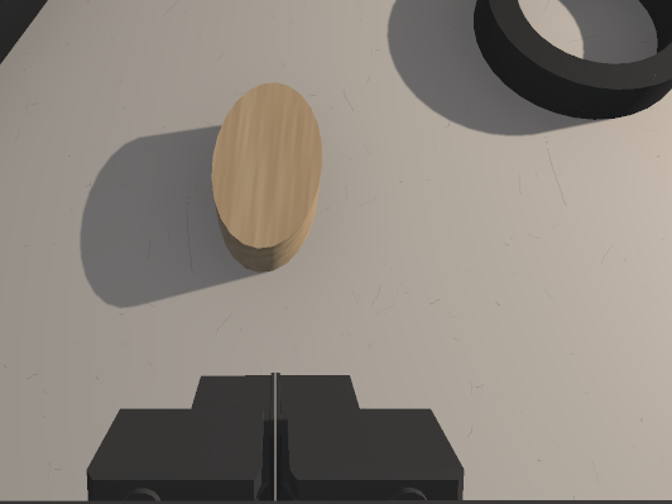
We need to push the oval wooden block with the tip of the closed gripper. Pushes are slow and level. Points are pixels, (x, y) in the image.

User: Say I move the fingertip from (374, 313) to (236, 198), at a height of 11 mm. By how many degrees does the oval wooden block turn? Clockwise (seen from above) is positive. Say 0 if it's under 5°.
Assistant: 48
